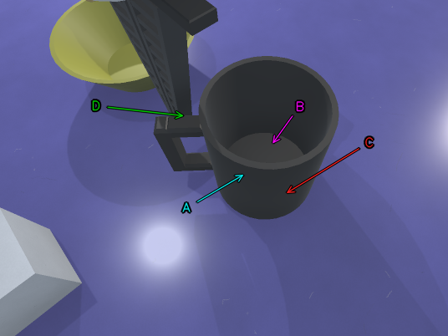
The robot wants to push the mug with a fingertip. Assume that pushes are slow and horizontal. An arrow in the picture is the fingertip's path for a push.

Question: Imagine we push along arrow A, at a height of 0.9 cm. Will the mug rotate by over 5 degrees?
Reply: No
